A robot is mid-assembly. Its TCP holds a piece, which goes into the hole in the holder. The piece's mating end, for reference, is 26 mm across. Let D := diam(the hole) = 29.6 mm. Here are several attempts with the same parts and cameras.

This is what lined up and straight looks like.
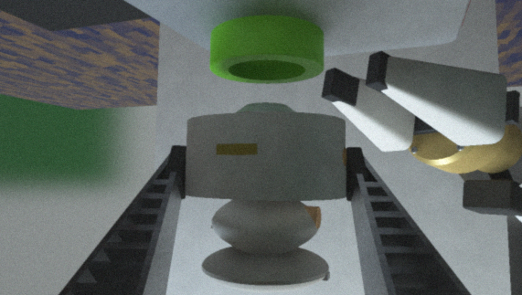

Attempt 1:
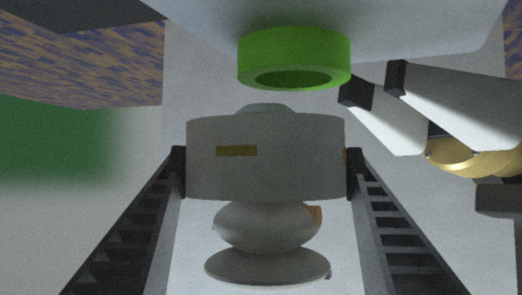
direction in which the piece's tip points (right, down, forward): [-0.01, -1.00, 0.09]
